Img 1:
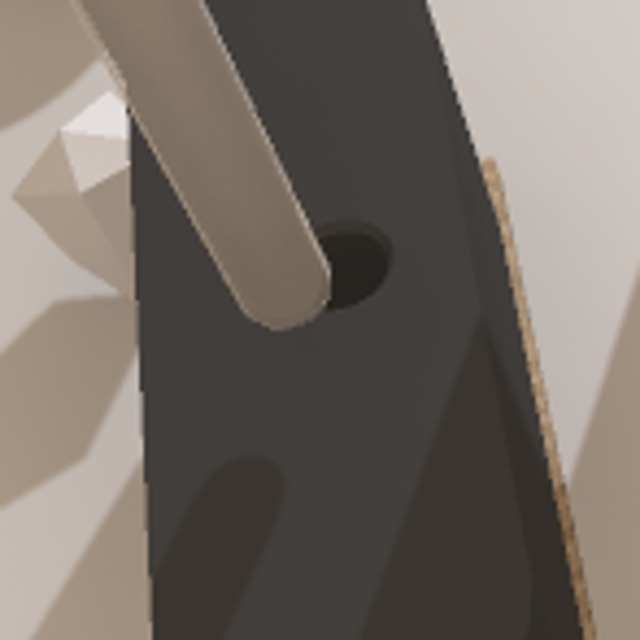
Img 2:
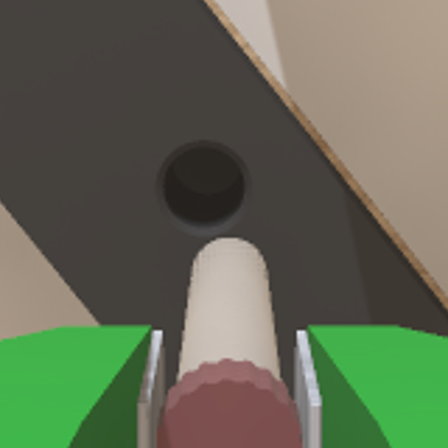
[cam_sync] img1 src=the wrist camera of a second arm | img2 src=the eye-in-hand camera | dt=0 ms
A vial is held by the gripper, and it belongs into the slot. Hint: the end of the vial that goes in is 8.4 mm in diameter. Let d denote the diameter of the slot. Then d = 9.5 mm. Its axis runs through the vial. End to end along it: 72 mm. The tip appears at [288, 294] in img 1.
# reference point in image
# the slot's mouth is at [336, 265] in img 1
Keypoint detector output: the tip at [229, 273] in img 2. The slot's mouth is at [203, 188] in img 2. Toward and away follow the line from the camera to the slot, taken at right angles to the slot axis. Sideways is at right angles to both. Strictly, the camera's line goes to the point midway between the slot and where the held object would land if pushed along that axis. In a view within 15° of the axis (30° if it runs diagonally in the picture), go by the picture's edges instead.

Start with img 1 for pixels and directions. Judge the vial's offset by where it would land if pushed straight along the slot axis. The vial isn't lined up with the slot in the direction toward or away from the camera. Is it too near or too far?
Too near

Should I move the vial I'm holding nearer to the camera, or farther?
I should move it farther.
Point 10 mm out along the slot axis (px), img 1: [303, 193]
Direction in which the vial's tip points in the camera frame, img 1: [0.12, 0.52, 0.85]
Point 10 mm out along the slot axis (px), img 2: [202, 199]
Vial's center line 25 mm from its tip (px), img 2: [229, 318]
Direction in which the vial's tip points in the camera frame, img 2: [0.00, -0.10, 0.99]
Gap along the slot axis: 7.1 mm
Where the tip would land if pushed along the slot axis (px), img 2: [229, 262]
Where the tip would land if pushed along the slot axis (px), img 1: [313, 342]
